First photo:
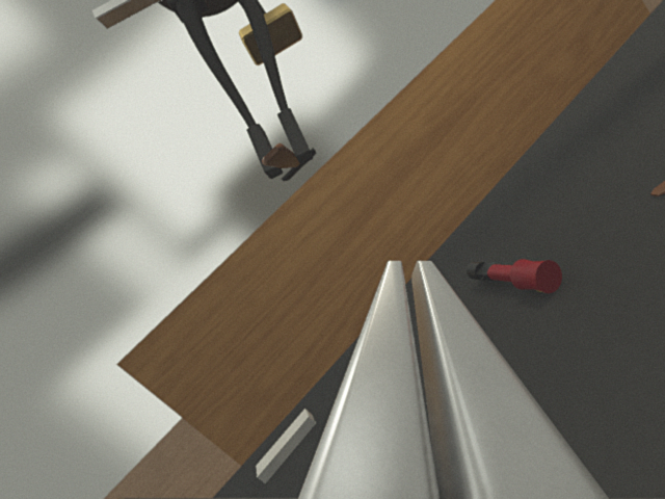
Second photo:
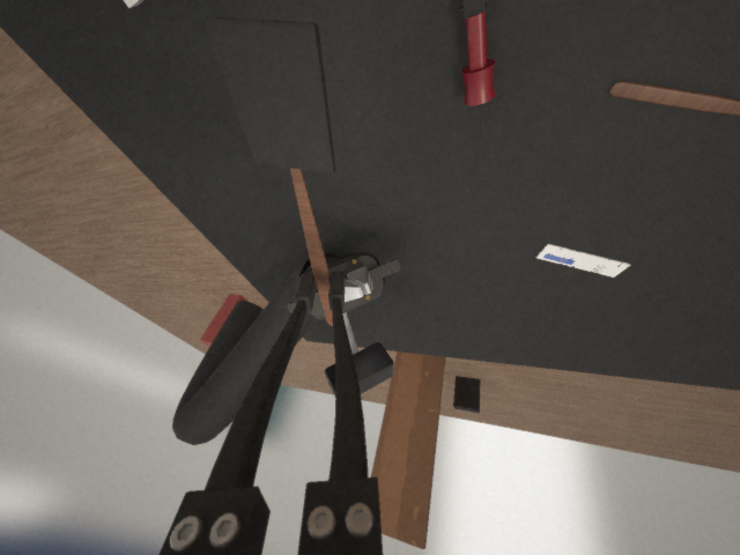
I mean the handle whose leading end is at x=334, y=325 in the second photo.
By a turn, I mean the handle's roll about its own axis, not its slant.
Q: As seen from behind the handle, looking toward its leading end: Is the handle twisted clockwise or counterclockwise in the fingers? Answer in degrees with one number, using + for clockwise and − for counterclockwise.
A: 18
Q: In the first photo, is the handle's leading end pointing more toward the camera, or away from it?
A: toward
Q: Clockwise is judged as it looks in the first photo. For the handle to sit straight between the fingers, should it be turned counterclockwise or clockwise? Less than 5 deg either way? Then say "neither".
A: clockwise
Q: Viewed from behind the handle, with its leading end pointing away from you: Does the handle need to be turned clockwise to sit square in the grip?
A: no
